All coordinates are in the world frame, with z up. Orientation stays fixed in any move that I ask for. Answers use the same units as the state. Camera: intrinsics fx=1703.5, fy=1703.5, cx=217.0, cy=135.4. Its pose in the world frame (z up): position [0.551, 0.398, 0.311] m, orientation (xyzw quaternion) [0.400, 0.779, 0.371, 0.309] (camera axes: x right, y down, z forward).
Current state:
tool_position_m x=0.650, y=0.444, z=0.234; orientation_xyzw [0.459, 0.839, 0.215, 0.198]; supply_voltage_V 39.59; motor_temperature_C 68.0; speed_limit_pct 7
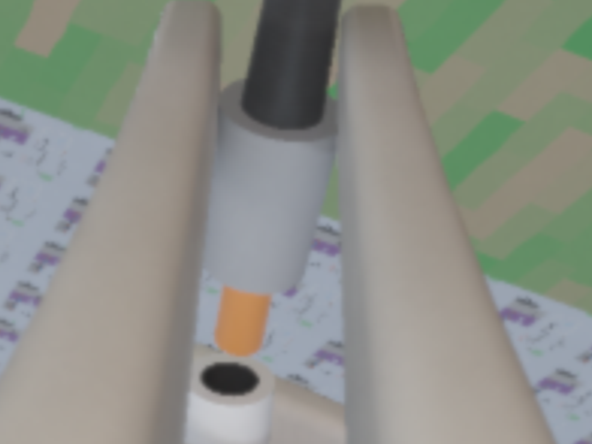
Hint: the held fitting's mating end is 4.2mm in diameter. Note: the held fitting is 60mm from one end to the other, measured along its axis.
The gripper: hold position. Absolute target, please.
x=0.650, y=0.444, z=0.234
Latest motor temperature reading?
68.0 C
